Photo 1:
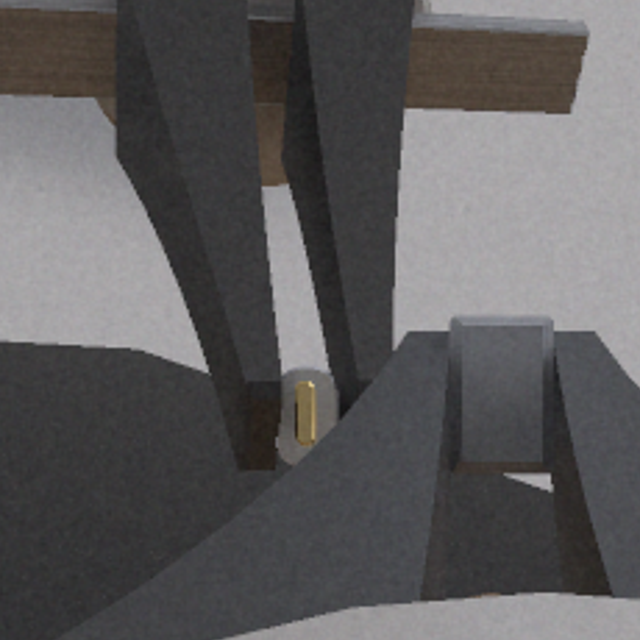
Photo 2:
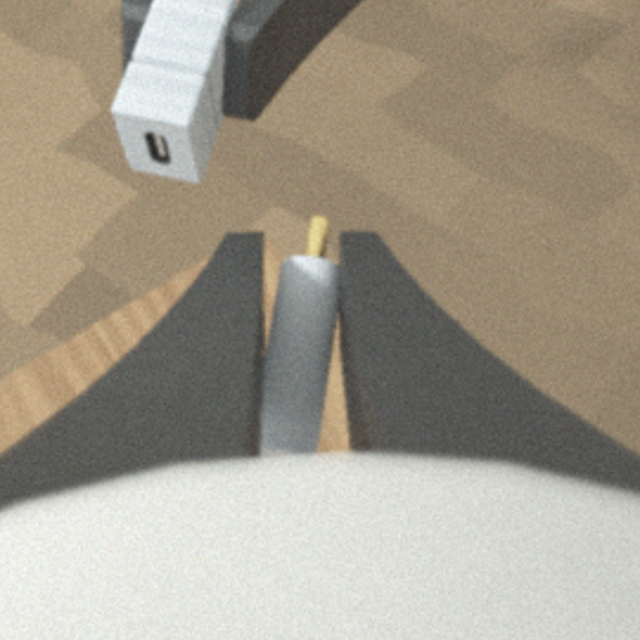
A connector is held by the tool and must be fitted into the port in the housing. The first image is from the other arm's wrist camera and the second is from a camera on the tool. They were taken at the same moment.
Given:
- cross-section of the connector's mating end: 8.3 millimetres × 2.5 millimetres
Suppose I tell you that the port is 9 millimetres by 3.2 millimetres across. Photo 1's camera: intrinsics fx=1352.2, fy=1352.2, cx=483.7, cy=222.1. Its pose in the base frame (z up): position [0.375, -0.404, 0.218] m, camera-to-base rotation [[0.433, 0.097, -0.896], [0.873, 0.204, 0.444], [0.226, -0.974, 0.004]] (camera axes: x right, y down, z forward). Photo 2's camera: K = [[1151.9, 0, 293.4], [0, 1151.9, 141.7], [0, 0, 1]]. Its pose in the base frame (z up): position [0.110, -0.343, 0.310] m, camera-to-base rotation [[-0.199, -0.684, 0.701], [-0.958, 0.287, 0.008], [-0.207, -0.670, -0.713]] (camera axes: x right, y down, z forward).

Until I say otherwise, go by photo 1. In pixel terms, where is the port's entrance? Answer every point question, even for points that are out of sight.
(499, 404)
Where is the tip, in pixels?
(304, 412)
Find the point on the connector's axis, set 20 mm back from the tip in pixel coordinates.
(310, 421)
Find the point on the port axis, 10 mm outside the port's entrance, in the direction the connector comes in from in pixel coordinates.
(498, 407)
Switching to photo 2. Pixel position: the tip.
(319, 228)
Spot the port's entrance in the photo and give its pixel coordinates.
(157, 148)
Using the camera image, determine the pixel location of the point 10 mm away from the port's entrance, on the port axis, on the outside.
(135, 210)
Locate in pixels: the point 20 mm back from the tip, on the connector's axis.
(296, 369)
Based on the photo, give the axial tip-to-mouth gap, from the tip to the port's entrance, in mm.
6
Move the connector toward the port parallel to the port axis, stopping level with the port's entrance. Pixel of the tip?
(330, 187)
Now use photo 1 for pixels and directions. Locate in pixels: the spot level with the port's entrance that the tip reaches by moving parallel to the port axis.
(298, 410)
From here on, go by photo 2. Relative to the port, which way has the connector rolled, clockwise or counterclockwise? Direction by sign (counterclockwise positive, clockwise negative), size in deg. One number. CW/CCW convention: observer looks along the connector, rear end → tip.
-2
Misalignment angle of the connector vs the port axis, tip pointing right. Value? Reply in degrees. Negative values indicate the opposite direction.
-5
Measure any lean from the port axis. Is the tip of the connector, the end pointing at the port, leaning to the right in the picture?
No
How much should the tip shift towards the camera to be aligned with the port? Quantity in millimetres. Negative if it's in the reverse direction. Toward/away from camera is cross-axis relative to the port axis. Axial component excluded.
-4
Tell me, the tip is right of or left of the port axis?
right
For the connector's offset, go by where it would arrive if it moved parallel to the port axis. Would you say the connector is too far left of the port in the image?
No
